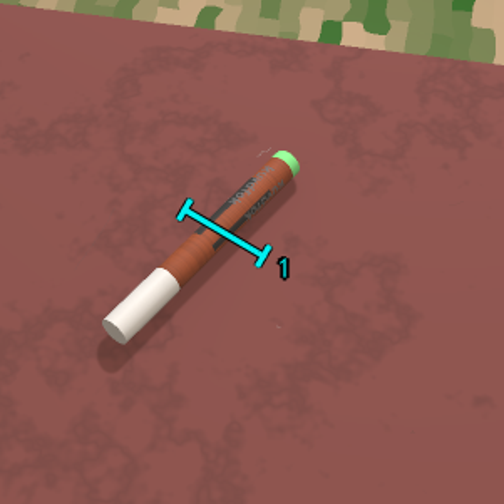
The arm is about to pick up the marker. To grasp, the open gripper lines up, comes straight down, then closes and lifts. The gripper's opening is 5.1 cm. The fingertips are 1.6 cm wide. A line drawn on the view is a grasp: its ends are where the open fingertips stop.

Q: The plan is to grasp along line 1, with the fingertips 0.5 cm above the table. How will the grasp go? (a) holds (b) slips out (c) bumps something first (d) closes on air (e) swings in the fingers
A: a
